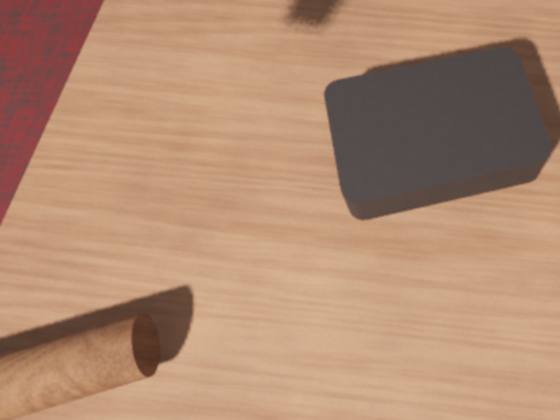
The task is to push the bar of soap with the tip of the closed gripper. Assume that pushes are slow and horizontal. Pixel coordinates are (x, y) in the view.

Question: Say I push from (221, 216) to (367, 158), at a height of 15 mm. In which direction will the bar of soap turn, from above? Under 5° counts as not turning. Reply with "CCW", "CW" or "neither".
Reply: neither

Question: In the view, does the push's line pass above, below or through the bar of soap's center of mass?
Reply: Through it

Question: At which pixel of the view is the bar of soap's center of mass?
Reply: (434, 131)

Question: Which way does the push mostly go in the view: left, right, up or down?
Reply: right
